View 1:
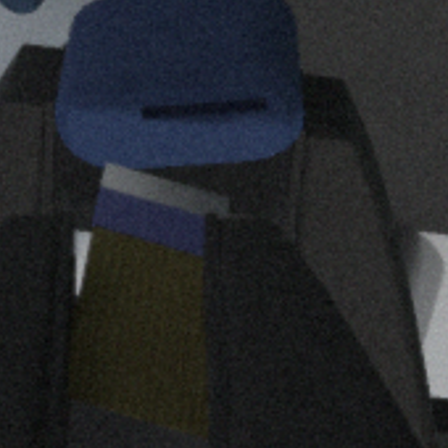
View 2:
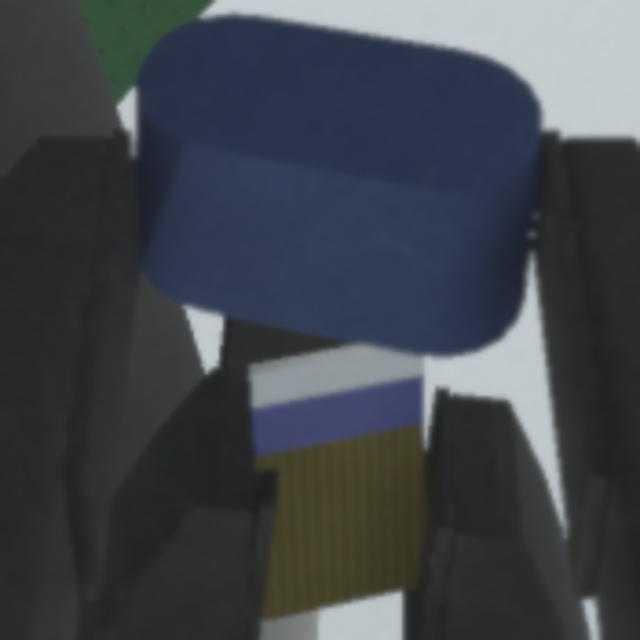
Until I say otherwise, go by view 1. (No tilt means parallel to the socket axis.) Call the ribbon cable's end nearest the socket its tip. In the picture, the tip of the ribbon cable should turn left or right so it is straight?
left
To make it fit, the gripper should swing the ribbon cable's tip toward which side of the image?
Left
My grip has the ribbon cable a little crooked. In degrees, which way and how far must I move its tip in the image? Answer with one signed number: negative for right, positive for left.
4°
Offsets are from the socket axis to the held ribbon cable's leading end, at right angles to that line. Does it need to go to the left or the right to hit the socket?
right
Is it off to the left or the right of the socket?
left
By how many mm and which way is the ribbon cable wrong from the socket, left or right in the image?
5 mm left
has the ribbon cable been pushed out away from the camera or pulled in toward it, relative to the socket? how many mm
pushed out away from the camera, 2 mm
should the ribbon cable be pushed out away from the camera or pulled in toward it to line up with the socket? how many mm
pulled in toward the camera, 2 mm
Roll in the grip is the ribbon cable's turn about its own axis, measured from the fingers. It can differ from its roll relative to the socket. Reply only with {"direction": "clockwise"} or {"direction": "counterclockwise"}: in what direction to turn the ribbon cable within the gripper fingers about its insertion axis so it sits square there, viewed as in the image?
{"direction": "counterclockwise"}
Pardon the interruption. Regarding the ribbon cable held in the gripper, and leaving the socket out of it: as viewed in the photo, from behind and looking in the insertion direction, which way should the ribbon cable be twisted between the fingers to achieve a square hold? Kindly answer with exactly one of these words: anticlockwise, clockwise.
anticlockwise
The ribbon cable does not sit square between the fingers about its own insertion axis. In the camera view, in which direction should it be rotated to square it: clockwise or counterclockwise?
Counterclockwise
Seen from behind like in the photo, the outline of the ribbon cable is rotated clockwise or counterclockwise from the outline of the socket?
clockwise
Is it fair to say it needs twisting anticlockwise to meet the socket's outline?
Yes
